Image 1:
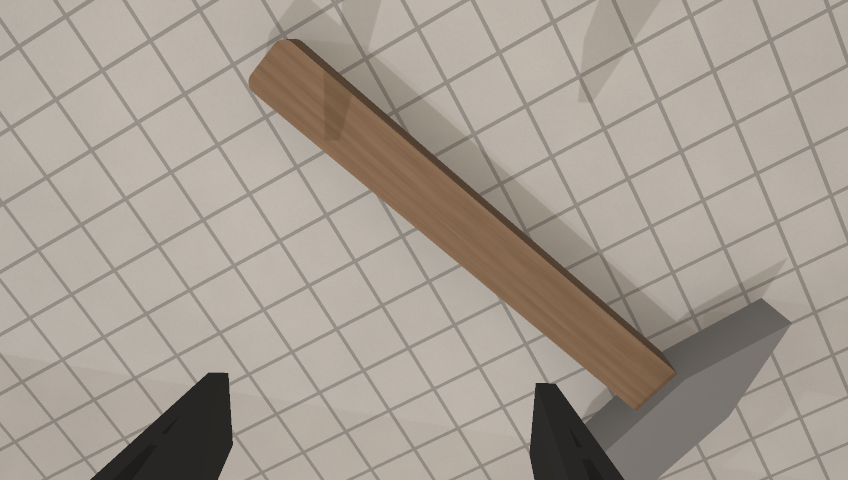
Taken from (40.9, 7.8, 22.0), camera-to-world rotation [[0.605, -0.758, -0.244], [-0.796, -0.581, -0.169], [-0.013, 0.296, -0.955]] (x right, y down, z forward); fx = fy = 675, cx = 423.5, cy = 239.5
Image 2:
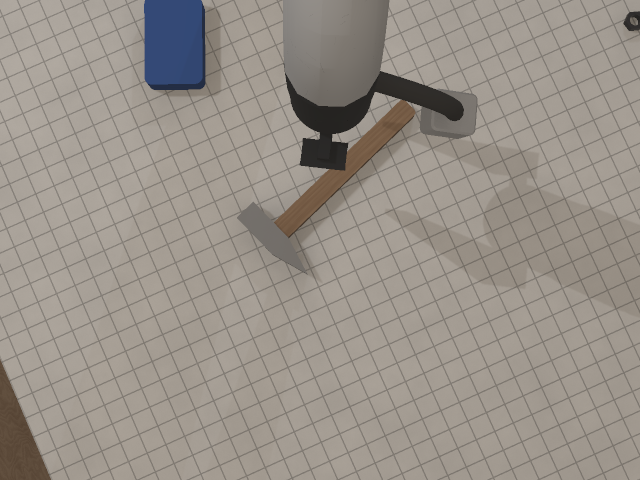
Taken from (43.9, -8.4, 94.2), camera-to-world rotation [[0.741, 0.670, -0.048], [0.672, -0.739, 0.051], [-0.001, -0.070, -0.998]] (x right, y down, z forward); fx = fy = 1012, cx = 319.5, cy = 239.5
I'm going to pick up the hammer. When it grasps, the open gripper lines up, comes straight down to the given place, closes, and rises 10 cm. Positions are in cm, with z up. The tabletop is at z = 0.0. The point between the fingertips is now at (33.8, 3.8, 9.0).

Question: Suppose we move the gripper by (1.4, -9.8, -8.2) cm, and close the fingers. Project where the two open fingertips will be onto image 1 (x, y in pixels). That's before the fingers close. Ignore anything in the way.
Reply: (552, 406) and (738, 412)

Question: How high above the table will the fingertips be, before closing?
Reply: 0.8 cm

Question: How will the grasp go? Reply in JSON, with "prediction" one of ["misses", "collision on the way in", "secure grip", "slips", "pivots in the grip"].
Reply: {"prediction": "secure grip"}

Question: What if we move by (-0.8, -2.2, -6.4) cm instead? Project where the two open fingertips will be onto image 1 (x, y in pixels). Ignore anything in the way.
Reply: (332, 356) and (539, 362)
